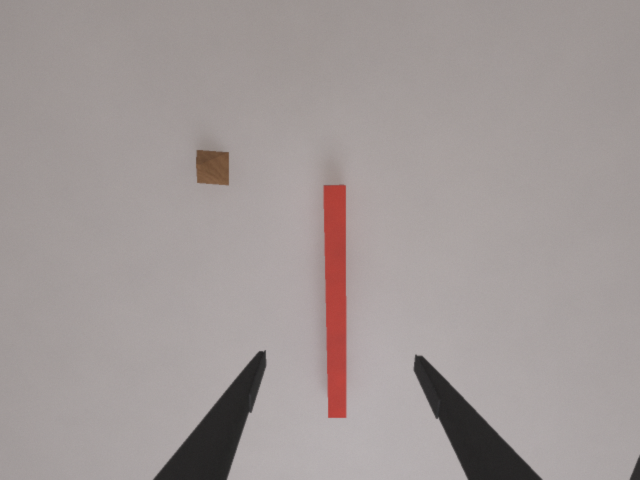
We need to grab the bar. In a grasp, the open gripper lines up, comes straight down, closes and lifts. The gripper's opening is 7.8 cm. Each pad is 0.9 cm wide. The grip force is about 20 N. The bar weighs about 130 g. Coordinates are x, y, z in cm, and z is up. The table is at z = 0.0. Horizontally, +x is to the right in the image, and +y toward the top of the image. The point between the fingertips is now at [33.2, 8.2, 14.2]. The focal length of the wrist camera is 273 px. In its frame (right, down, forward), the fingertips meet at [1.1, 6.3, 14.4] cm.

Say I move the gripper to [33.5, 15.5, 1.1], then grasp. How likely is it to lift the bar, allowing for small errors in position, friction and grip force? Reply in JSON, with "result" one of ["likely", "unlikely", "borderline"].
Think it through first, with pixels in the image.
Open fingertips: [295, 200] and [378, 201]
Their height above the table: 1.1 cm
Way in: clear.
The fingers overlap it by 2.0 cm from their tips.
Width at the pads: 1.8 cm
Once gripped, the pads press on it head-on.
Weight: about 130 g
Center of mass: [335, 306], 10.5 cm horizontally from the middle of where it's gripped
The pads can hold that.
Answer: {"result": "likely"}

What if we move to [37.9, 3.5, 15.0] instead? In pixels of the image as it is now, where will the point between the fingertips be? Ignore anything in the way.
[427, 446]

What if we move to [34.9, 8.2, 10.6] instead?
[363, 324]
